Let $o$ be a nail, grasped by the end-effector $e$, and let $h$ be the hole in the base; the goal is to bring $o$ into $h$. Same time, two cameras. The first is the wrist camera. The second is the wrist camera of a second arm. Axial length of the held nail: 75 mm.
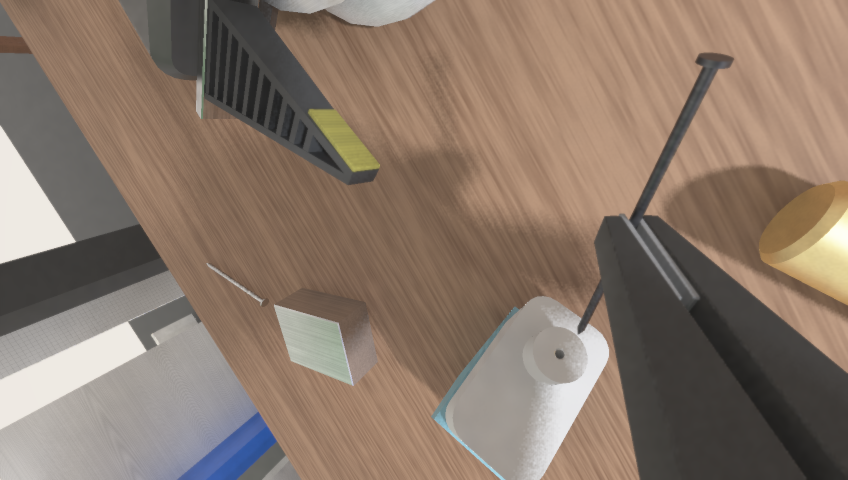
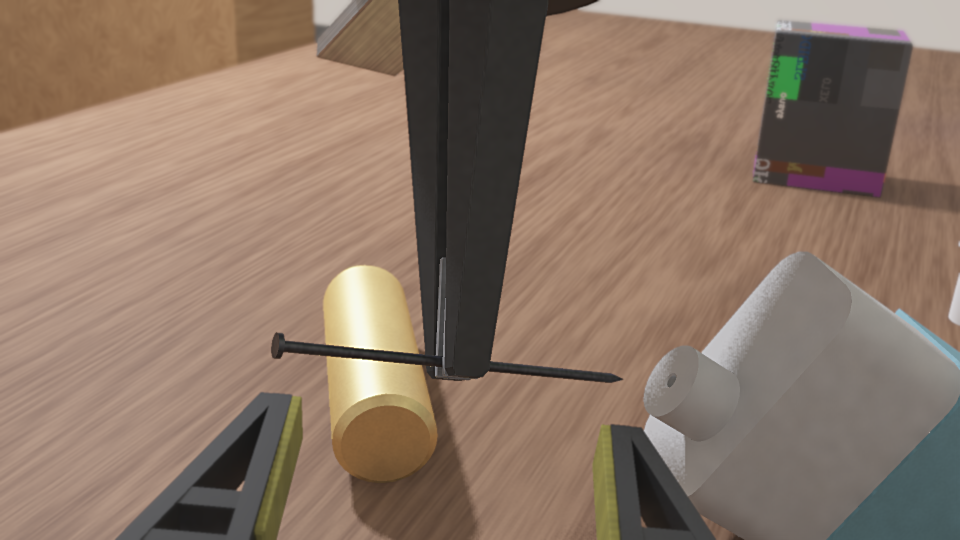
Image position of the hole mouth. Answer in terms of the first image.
(560, 354)
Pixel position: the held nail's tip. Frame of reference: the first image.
(578, 334)
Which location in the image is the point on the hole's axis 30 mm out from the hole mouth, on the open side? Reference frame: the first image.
(606, 338)
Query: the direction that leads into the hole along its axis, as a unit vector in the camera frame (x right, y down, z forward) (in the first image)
[-0.02, 0.42, 0.91]
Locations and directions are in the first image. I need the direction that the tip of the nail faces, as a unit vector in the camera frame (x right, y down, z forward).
[0.01, 0.74, 0.68]
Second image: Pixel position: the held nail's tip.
(622, 379)
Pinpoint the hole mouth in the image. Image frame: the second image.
(670, 380)
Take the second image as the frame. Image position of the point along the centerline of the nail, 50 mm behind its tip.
(406, 358)
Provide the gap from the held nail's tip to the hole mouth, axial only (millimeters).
9.5 mm
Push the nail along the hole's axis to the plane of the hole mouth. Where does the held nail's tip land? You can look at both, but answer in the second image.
(656, 399)
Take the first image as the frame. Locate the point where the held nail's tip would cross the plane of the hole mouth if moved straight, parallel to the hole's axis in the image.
(566, 339)
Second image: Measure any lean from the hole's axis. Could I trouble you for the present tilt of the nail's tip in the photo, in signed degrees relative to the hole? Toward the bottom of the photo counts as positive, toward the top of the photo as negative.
-21°
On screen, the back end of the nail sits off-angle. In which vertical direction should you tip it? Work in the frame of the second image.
Up
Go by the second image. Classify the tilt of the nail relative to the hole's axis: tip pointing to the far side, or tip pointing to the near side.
Far side
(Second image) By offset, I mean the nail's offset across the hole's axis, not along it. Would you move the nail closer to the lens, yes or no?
Yes
